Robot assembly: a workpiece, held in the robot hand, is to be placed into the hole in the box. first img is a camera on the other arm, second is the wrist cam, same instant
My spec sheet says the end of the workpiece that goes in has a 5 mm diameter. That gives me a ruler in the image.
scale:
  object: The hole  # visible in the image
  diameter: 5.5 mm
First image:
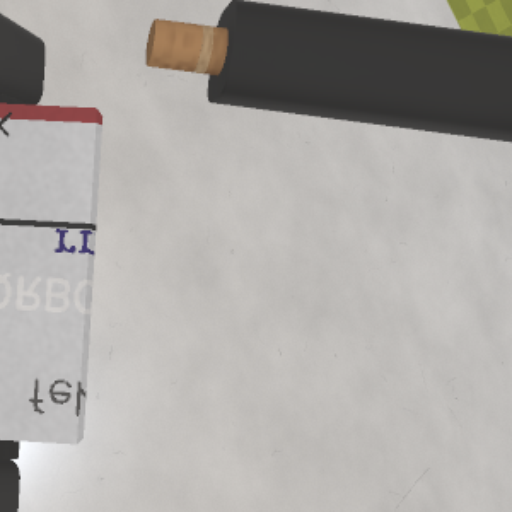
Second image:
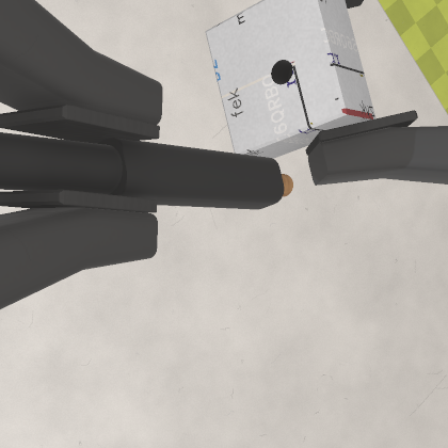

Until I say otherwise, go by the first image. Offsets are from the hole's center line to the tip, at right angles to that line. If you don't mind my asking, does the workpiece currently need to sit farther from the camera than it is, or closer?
closer
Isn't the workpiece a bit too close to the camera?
No
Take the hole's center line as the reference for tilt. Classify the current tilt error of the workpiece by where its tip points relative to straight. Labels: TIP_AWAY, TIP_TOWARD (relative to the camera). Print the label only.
TIP_TOWARD
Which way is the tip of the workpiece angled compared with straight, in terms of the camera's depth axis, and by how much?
Toward the camera, 3°
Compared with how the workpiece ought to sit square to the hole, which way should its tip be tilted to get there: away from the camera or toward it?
Away from the camera
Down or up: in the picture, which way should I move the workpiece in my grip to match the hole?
down
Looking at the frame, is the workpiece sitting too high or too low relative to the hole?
Too high
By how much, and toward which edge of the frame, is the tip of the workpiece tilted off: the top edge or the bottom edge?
4° toward the top edge
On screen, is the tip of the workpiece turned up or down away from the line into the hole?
up
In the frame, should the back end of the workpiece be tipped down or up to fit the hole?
up
